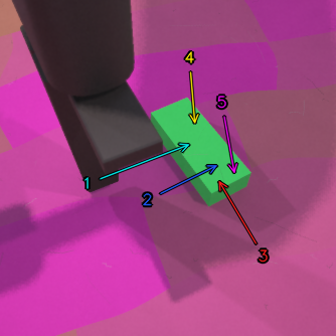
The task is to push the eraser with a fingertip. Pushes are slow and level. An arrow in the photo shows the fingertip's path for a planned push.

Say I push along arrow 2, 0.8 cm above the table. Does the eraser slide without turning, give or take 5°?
No

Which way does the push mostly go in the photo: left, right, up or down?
right

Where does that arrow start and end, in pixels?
From (160, 193) to (216, 165)
